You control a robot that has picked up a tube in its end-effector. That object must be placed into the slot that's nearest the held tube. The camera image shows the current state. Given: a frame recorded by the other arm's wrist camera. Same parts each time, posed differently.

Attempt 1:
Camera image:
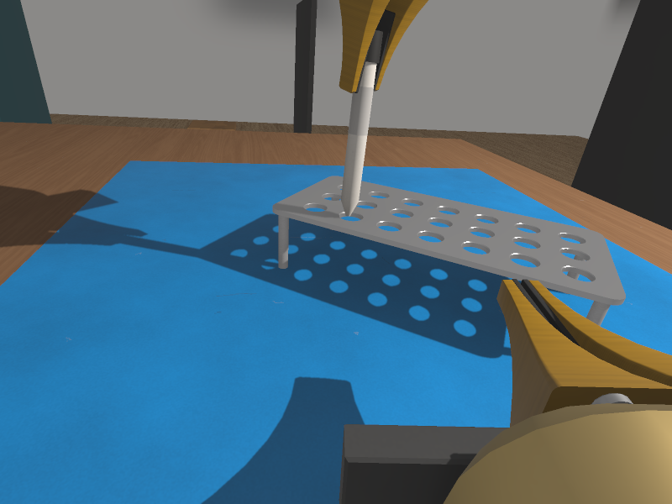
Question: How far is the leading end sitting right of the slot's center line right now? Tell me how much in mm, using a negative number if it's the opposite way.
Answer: -1.4
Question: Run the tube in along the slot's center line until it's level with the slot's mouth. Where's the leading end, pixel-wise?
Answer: (347, 217)

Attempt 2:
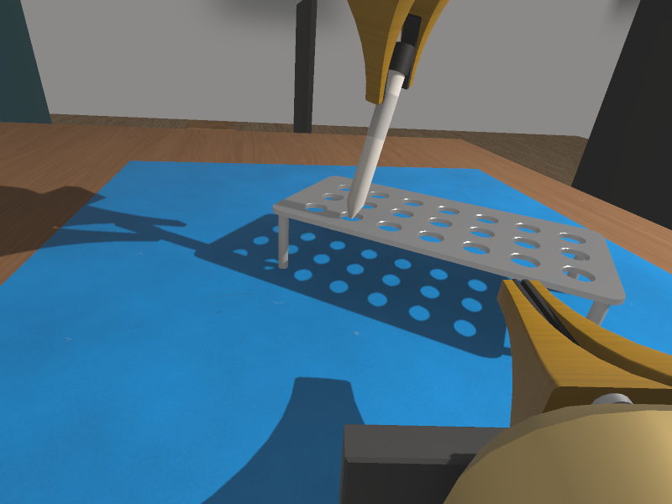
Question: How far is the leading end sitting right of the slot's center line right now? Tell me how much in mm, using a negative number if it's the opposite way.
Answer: -0.1
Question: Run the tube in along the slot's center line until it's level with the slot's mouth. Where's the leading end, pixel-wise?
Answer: (350, 219)
